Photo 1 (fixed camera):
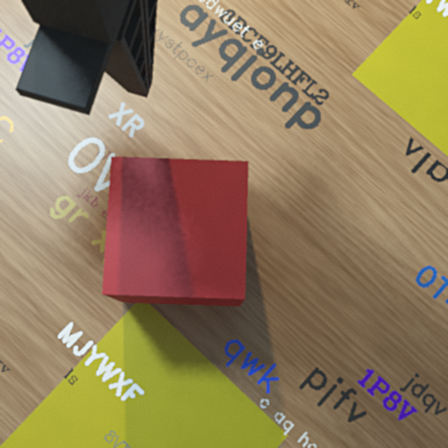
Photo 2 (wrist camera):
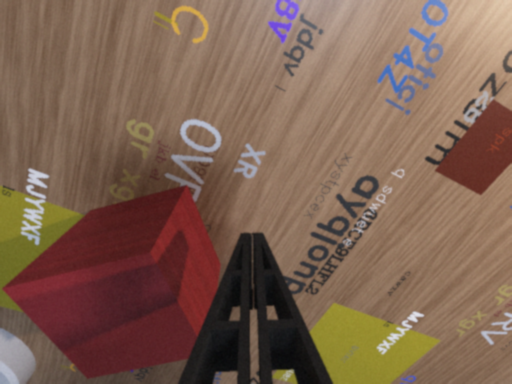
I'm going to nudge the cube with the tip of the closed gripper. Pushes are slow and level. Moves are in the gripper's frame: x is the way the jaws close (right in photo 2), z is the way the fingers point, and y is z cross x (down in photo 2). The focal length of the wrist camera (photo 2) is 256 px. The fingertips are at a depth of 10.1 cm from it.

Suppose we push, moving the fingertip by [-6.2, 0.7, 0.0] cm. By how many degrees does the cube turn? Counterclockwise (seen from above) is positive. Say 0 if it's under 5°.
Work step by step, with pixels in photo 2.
The push goes from [252, 242] to [98, 260].
In photo 2, it goes mostly left.
The center of mass is at [141, 273]. Projected to the push's height, it's at [120, 312].
The push's line passes above the center of mass.
Pushing left, above the center of mass, turns it counterclockwise.
Answer: 31

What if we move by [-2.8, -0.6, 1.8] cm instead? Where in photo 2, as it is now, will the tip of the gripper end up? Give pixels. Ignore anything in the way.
[188, 209]

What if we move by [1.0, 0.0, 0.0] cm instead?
[276, 241]

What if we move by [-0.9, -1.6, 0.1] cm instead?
[228, 206]

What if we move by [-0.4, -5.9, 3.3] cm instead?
[238, 76]

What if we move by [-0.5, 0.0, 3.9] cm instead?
[242, 197]

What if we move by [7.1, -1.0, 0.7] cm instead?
[424, 207]
